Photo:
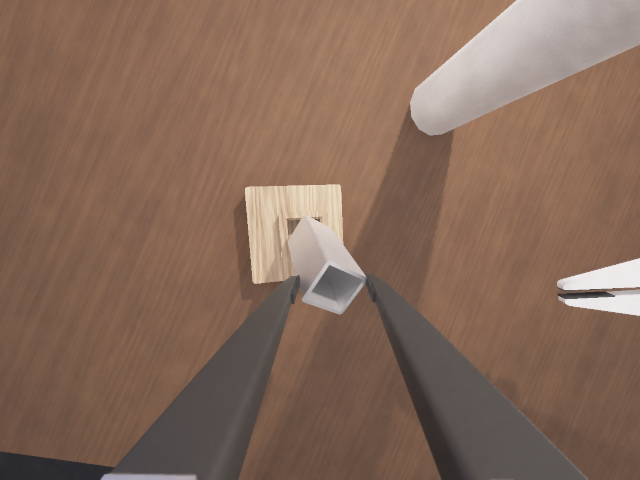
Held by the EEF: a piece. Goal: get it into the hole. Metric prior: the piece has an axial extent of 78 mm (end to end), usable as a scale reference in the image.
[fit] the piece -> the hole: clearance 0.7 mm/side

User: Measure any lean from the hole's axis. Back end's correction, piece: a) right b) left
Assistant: b
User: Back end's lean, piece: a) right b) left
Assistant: a
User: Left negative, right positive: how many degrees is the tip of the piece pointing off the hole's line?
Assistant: -2°
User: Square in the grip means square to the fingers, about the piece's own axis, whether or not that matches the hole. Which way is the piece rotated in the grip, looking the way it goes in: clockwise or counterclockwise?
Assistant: clockwise
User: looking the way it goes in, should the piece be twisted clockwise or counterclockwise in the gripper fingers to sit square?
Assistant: counterclockwise
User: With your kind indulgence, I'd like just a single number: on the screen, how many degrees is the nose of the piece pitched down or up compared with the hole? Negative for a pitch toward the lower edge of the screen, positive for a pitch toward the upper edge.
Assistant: +19°
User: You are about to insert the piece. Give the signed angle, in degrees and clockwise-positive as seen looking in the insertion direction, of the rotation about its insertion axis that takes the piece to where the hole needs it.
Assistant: -31°
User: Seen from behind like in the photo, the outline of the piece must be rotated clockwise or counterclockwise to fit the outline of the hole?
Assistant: counterclockwise
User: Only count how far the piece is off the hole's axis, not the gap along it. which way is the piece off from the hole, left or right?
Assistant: right
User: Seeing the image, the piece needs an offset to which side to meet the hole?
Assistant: The left
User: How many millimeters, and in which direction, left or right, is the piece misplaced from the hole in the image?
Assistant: 2 mm, right
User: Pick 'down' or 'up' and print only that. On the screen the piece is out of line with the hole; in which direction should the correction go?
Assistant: down
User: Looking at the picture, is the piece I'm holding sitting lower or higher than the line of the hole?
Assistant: higher
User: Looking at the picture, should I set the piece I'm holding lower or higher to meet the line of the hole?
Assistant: lower
